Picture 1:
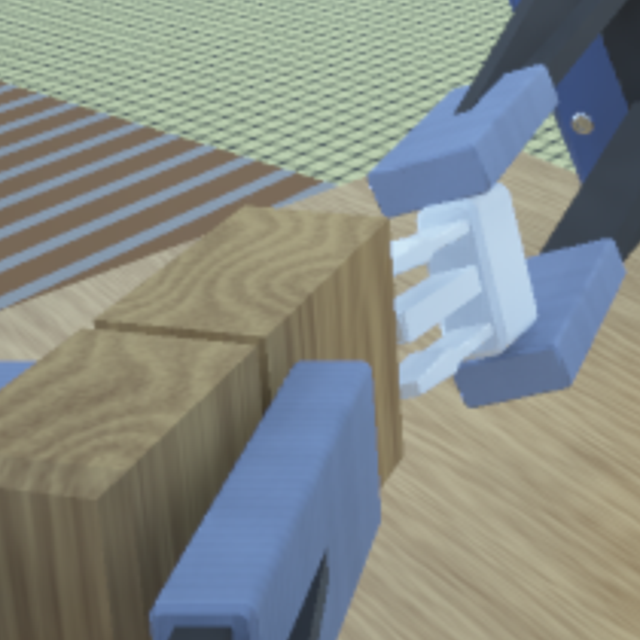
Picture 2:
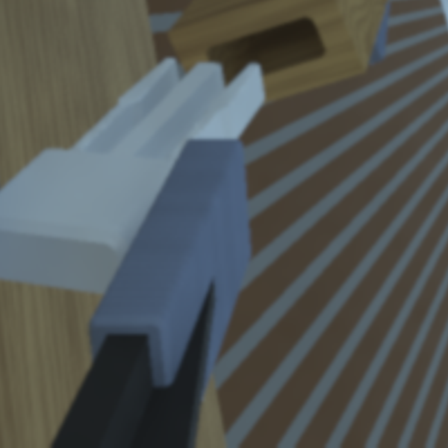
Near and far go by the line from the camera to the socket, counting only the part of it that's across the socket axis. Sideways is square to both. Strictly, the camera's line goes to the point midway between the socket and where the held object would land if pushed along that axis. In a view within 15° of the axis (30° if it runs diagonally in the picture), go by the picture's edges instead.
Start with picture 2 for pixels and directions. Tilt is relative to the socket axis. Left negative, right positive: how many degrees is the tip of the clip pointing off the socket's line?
8°
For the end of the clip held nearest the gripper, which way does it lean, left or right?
left
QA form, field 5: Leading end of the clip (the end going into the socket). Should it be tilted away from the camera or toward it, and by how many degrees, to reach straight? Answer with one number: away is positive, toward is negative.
9°
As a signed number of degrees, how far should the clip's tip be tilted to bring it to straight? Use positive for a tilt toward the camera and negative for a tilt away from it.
-9°
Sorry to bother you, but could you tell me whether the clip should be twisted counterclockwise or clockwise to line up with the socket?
Counterclockwise
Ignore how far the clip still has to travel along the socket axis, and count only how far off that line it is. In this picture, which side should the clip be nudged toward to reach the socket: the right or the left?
It should be nudged toward the right.
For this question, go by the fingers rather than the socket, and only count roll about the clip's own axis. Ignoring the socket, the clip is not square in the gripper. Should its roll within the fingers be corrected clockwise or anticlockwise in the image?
Clockwise
